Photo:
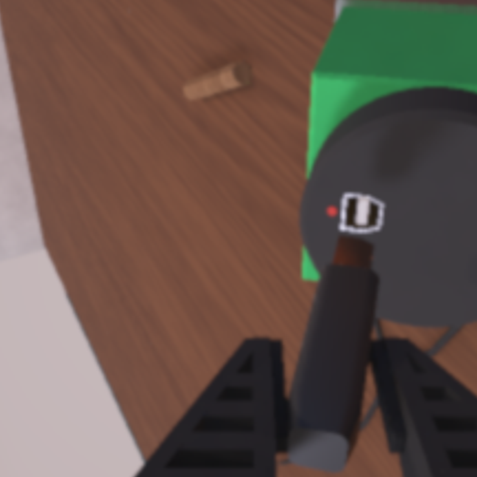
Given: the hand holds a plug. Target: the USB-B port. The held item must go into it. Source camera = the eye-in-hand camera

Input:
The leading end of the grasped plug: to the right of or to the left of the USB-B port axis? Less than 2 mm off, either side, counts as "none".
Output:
none

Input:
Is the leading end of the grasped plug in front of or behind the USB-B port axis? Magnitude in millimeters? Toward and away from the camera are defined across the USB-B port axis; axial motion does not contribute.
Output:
In front, 0.1 mm
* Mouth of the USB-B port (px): (362, 214)
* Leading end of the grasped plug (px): (355, 252)
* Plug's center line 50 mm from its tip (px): (318, 444)
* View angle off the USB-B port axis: 31.9°
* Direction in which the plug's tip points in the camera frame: [0.24, -0.55, 0.80]
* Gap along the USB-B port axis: 15.4 mm
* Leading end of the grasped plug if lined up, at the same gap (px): (354, 252)
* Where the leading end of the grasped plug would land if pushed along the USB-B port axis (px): (362, 213)
